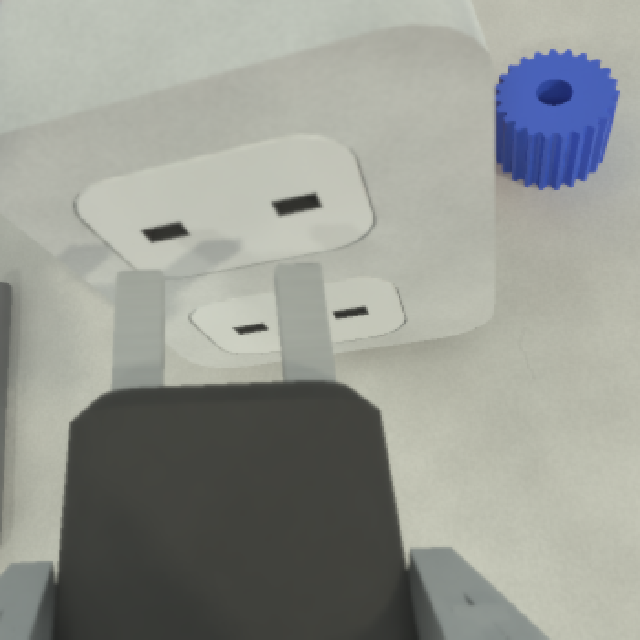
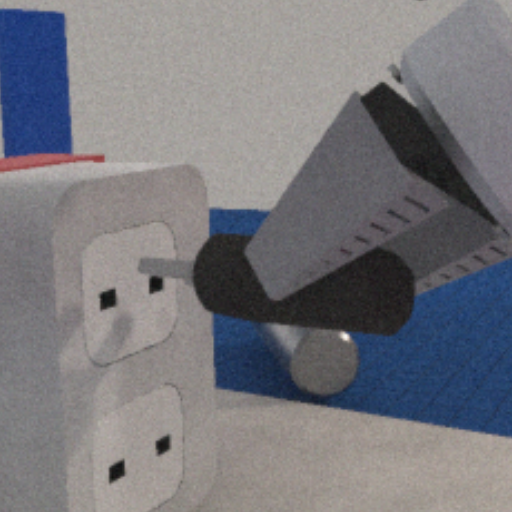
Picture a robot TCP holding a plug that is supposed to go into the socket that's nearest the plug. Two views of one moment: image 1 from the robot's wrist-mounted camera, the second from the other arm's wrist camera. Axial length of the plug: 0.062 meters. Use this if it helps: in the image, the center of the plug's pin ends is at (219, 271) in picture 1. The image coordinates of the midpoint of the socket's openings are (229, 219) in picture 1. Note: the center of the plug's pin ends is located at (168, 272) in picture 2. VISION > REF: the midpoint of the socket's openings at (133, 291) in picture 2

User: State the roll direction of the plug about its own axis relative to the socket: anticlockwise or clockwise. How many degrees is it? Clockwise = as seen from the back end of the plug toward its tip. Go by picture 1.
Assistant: 19° clockwise
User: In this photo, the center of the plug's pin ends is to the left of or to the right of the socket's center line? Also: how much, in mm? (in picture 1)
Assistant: 1.9 mm left
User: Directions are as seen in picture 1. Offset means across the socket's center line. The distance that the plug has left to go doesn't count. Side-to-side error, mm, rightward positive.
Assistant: -1.9 mm
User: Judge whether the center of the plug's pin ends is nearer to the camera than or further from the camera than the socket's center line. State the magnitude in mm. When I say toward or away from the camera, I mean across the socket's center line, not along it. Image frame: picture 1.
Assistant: 5.7 mm nearer
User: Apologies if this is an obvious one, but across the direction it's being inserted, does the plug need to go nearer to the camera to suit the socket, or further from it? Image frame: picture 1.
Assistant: further
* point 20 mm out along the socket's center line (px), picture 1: (235, 340)
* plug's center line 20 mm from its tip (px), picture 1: (225, 416)
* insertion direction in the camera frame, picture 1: [-0.03, -0.84, 0.54]
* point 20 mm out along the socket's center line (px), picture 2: (195, 297)
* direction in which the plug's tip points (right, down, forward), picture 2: [-0.86, -0.06, 0.50]
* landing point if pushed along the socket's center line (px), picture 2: (131, 269)
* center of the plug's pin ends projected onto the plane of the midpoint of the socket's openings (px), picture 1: (216, 200)
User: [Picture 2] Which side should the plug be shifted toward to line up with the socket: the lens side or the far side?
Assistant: the far side
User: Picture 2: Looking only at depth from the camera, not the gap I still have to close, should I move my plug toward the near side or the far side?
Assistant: Toward the far side.
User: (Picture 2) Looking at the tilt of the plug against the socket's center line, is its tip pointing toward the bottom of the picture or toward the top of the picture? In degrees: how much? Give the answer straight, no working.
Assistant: 0°
